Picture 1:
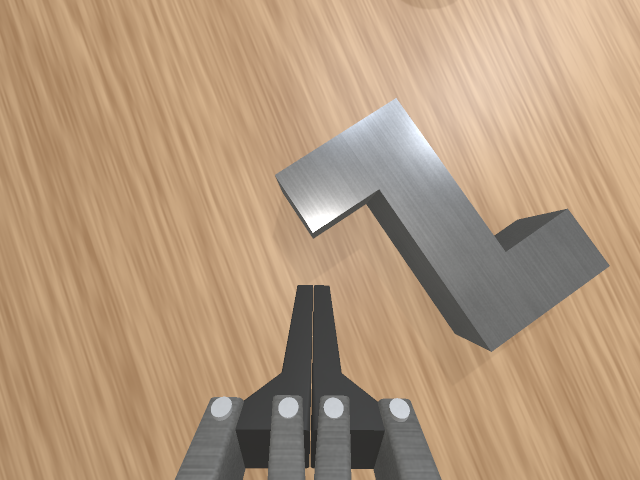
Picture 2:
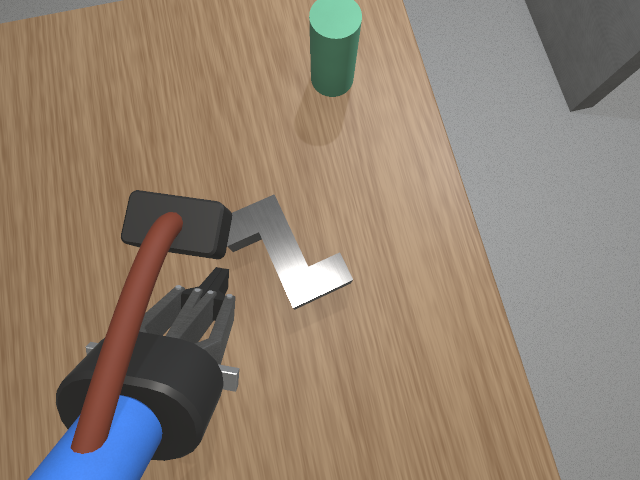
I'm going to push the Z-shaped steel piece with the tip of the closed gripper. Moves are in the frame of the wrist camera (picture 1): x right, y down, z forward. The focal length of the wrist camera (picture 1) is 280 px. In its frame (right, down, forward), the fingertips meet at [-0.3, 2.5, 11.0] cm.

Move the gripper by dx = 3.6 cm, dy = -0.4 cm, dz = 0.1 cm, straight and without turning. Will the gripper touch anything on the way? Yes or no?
No

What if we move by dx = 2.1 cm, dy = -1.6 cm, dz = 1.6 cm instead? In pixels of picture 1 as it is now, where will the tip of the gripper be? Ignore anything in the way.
[360, 260]

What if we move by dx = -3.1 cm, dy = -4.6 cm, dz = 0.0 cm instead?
[234, 186]

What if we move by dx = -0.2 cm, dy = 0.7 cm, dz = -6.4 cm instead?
[293, 440]
